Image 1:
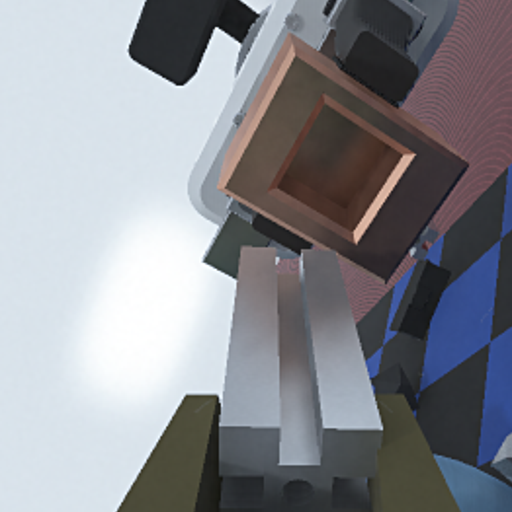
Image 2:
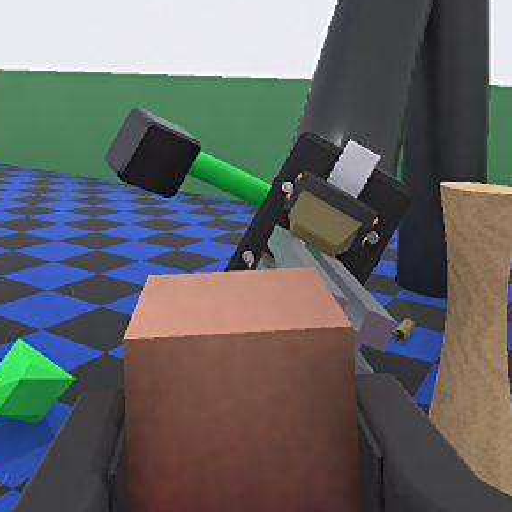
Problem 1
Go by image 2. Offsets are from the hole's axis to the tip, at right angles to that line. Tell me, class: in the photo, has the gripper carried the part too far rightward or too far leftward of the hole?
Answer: It has carried it too far rightward.
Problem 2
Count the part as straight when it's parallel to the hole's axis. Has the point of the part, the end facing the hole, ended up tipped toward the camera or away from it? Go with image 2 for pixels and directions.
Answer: Away from it
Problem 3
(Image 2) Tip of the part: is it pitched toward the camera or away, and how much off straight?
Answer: Away, 2°
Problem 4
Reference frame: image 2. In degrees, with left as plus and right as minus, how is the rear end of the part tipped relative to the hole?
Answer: +2°
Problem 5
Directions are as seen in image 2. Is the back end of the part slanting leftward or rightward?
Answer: It slants leftward.
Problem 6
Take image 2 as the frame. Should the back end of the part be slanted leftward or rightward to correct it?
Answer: It should be slanted rightward.
